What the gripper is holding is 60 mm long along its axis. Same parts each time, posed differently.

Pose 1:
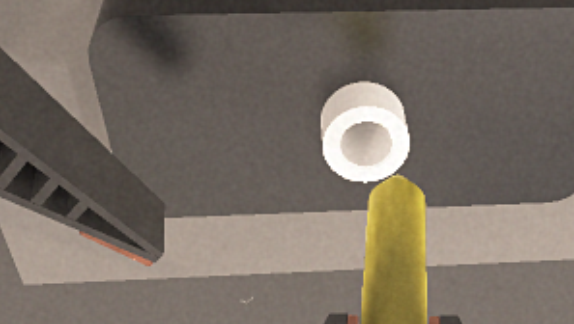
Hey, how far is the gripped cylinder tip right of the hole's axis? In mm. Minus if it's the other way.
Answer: 5

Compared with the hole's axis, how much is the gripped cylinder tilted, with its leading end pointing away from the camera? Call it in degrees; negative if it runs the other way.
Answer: 1

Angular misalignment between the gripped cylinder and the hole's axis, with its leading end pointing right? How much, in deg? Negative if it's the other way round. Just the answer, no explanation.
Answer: 7

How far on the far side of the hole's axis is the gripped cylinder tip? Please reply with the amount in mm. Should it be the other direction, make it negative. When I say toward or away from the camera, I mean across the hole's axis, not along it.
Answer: -2

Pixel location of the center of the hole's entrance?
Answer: (366, 145)

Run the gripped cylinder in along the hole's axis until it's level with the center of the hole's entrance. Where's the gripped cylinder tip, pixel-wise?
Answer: (388, 134)

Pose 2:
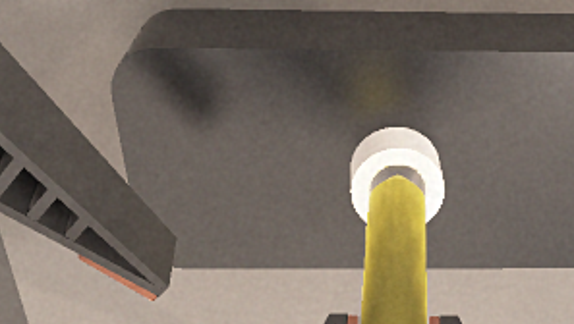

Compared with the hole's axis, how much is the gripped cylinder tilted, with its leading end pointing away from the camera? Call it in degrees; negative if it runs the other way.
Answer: -8

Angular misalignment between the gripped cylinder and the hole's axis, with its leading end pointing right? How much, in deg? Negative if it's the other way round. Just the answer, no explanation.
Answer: 4

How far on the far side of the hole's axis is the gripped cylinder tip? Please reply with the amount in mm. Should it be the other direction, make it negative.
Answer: -2

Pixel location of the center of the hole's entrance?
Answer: (397, 191)

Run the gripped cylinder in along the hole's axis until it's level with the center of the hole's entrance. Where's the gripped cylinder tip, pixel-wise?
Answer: (397, 182)

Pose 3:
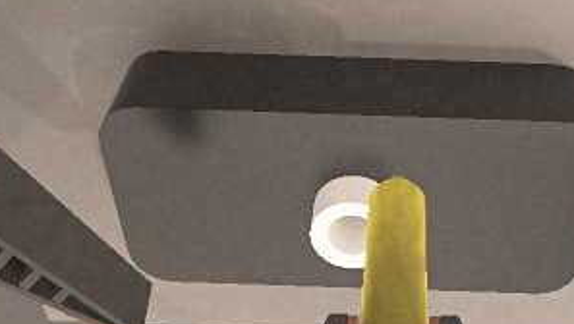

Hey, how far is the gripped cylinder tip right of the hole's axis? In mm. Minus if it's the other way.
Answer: 9

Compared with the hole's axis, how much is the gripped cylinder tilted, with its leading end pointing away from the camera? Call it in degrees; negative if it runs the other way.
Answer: 0

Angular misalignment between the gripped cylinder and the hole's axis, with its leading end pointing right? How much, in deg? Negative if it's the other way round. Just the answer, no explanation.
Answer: 0

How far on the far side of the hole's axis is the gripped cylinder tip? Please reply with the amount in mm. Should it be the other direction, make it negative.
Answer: -22

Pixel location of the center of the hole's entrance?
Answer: (351, 236)

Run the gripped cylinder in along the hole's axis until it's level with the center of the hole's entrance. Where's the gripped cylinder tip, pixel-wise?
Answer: (398, 156)

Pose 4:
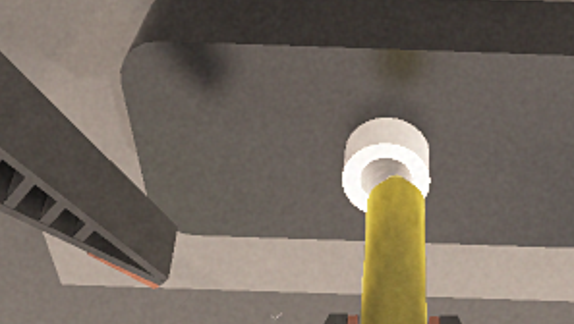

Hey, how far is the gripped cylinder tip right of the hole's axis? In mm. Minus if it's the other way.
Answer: 2

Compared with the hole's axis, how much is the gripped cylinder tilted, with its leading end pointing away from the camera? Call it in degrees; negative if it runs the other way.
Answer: 0

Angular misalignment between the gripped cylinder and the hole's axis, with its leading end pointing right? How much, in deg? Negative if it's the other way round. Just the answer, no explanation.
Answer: 0

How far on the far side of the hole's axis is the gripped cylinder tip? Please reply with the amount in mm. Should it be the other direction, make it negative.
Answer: -7

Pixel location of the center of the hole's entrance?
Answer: (386, 181)

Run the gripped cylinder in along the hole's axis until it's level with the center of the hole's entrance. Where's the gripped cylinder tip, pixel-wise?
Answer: (397, 152)

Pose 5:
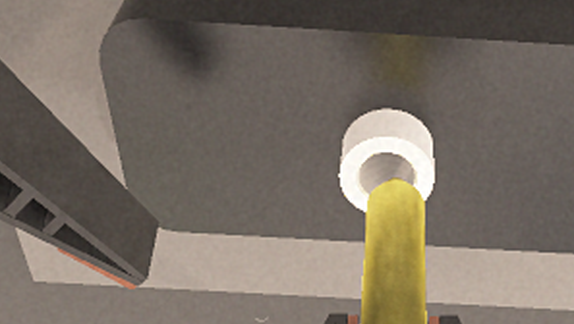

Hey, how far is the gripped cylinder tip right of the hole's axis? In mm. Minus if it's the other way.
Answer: 2

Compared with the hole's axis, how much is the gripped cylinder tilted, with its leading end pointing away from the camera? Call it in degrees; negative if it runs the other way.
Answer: 1

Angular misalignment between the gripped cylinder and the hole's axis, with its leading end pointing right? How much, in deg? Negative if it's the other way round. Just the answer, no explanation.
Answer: 0

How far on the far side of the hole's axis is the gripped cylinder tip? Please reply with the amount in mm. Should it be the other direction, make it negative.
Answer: 2

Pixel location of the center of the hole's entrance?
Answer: (386, 178)

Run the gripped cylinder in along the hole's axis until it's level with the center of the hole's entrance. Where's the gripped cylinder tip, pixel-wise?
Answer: (396, 185)

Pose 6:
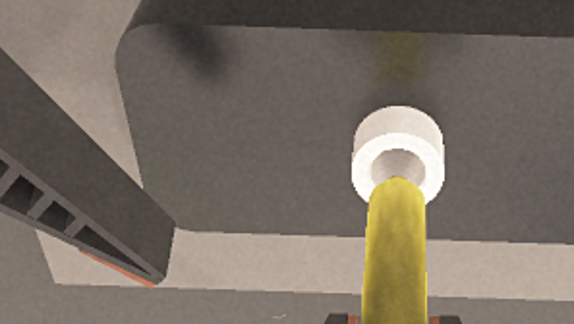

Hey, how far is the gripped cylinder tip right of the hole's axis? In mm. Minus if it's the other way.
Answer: 0

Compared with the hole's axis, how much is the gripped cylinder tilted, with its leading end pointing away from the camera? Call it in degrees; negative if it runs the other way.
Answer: 0

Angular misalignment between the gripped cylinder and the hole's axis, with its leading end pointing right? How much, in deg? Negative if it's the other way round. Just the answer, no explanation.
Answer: 0

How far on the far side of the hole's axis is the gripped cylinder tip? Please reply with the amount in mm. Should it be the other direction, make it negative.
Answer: 0

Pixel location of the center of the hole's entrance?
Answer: (397, 173)

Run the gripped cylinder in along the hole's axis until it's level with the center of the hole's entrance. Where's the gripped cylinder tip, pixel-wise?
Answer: (397, 173)

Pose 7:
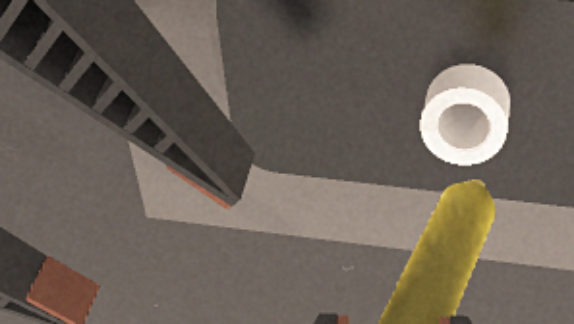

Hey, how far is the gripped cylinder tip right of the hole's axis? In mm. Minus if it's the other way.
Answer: 5

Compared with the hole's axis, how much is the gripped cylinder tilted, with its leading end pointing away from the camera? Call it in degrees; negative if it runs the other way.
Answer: -1

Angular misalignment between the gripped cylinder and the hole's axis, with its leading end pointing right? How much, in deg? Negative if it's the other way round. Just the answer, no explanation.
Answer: 10

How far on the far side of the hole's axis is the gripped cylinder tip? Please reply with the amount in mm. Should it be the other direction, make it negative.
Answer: -1

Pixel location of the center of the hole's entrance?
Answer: (463, 127)

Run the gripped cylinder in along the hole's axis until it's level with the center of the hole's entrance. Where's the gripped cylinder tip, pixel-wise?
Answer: (485, 128)

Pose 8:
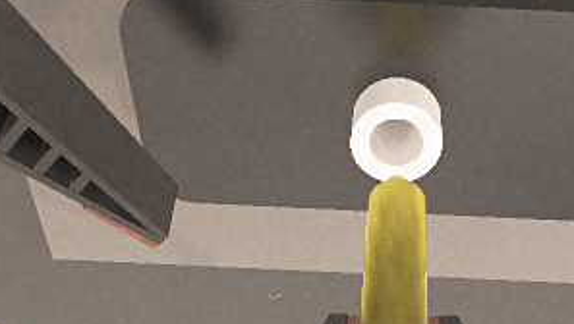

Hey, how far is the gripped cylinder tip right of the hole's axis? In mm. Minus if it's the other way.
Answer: 0

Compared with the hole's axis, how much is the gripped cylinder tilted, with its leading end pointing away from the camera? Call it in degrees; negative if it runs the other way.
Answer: -1

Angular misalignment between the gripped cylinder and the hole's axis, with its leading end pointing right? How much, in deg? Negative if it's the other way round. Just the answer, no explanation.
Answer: 0

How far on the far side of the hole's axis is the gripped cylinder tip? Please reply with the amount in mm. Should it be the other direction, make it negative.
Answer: 2

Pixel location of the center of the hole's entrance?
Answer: (396, 144)

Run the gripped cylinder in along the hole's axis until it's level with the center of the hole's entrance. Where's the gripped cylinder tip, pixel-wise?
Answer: (398, 154)
